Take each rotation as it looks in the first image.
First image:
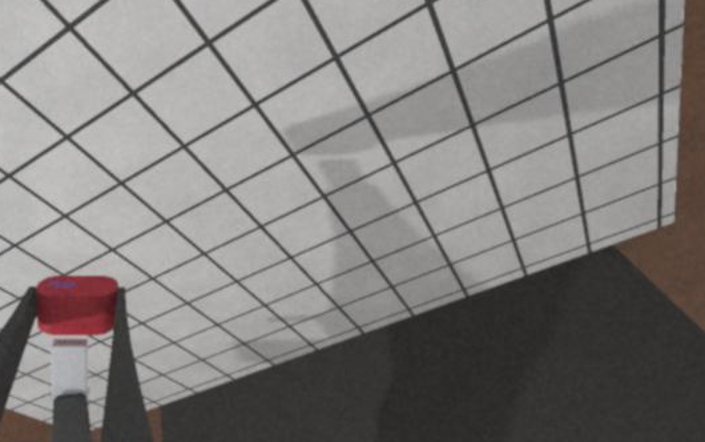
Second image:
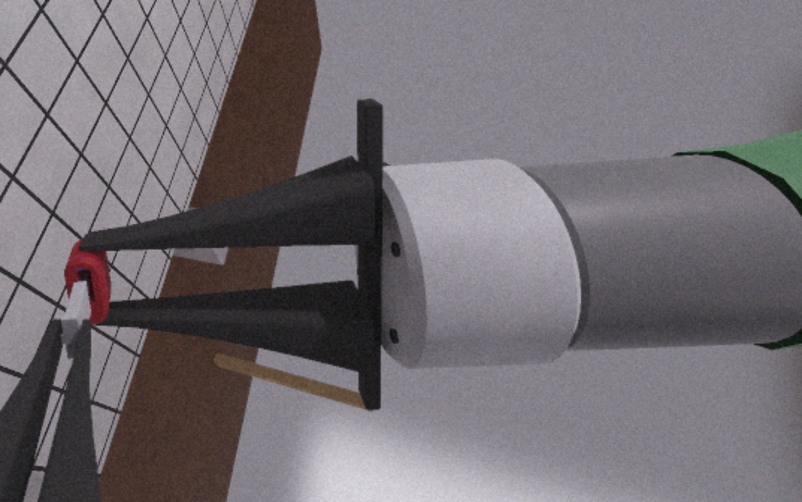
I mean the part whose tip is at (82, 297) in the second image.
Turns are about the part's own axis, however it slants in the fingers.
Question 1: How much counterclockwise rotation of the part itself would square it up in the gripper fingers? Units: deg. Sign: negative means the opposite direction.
8
